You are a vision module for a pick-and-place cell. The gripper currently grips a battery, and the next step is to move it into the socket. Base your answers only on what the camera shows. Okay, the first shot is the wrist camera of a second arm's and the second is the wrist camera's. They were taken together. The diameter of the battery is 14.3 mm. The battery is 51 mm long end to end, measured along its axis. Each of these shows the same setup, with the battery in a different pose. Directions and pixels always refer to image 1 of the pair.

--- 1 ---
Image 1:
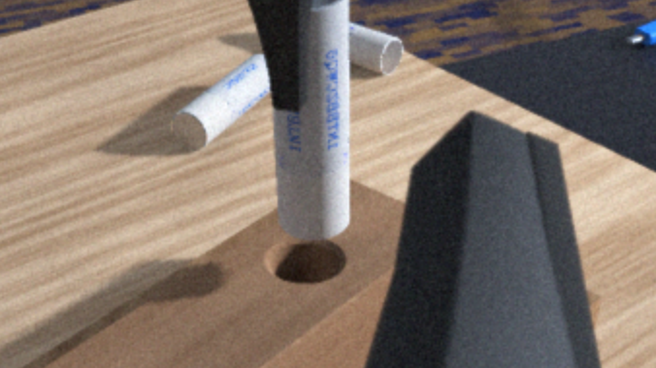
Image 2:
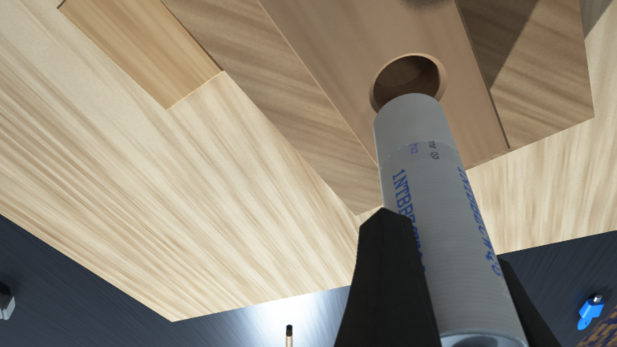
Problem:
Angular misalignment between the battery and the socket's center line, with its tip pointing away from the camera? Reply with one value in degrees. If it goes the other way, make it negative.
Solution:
3
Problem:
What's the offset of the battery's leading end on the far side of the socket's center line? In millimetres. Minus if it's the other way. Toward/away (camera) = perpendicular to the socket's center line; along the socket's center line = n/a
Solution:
-1
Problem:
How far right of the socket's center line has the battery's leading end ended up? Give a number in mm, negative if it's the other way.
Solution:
2
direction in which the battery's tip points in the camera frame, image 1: [0.04, 0.81, 0.58]
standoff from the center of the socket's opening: 11 mm

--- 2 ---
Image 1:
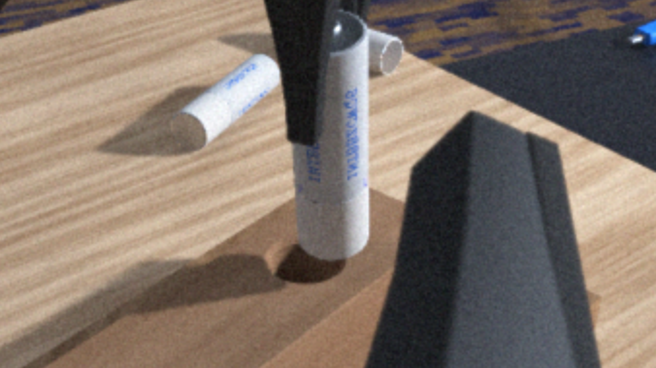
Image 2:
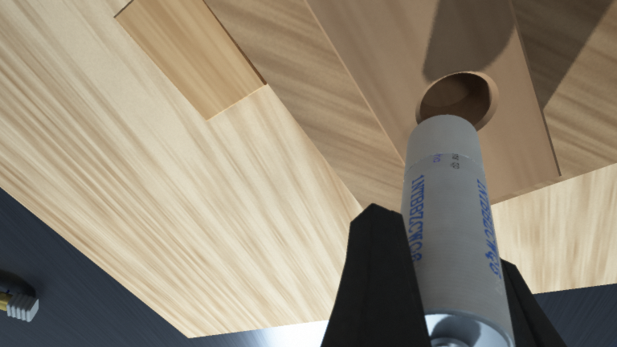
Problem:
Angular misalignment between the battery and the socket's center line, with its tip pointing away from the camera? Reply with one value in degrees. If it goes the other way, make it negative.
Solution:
11
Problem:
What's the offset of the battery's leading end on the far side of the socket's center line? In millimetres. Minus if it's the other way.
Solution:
-1
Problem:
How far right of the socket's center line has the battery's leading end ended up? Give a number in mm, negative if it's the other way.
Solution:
6
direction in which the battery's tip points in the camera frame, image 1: [0.05, 0.73, 0.68]
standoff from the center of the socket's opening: 7 mm

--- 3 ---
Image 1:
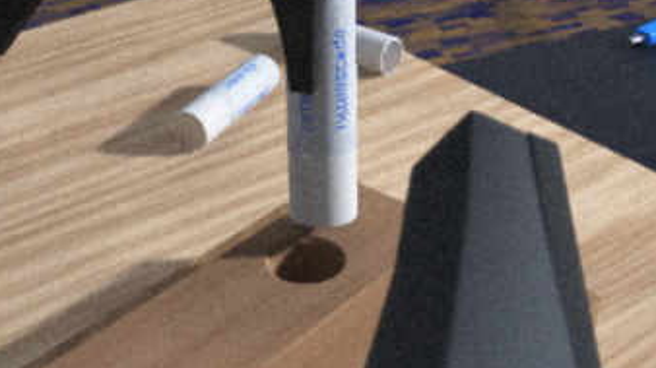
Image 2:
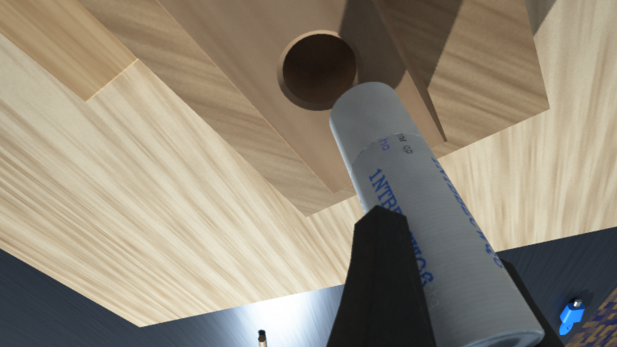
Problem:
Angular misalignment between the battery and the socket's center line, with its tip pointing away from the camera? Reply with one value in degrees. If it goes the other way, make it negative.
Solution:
-11
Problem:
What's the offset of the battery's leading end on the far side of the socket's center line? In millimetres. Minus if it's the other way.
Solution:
10
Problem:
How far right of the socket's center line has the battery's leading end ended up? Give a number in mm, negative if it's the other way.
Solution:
4
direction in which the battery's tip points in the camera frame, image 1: [0.03, 0.94, 0.35]
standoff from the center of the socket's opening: 4 mm
